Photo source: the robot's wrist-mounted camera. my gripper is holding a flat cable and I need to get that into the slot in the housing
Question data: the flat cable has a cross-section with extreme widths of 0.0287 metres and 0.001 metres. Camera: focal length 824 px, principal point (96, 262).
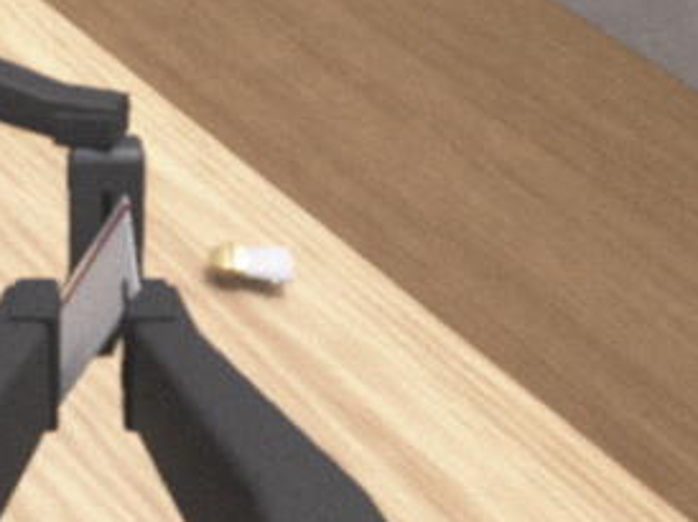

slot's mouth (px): (106, 249)
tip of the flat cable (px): (93, 248)
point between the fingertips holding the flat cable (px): (90, 334)
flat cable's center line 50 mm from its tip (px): (94, 351)
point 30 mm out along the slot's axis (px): (109, 301)
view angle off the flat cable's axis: 21°
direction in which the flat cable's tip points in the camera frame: [-0.01, -0.38, 0.92]
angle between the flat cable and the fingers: 0°
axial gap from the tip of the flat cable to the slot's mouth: 10.6 mm
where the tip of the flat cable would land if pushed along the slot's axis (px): (93, 232)
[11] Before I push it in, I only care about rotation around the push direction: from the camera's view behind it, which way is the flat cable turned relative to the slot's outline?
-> Clockwise
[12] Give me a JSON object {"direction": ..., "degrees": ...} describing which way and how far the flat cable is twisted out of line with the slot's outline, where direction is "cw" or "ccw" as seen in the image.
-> {"direction": "cw", "degrees": 31}
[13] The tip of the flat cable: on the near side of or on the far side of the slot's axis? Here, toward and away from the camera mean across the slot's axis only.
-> near side
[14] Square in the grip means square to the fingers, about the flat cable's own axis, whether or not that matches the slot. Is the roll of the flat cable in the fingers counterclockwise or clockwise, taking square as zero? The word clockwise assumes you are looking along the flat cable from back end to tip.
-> clockwise
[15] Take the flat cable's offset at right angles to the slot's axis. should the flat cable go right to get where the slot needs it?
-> yes
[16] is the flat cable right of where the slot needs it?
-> no
